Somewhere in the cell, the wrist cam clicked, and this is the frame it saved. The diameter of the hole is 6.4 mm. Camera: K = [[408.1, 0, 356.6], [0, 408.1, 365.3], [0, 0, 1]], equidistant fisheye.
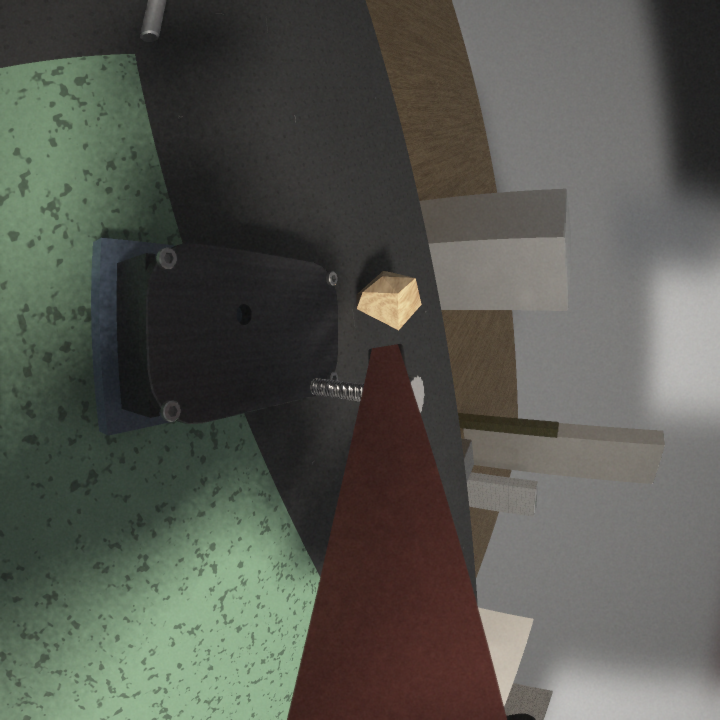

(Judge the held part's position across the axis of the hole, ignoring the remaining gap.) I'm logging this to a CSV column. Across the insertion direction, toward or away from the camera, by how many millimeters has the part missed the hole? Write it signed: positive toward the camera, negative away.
-27.3
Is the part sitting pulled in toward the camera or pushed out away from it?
Pushed out away from the camera, 27.3 mm.
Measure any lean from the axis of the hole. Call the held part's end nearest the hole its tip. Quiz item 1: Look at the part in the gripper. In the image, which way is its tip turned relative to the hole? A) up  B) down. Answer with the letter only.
A
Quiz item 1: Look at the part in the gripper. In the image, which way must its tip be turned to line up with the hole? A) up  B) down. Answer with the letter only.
B
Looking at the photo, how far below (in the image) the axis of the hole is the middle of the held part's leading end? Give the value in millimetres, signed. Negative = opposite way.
22.1
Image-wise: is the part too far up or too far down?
Too far down
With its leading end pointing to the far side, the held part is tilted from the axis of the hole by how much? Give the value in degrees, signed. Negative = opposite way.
-2
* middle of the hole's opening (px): (244, 314)
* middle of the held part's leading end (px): (314, 386)
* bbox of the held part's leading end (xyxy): [309, 377, 319, 394]
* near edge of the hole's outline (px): (236, 313)
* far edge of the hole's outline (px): (251, 315)
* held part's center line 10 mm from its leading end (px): (339, 389)
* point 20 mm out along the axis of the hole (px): (294, 312)
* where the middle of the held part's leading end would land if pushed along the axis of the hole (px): (298, 384)
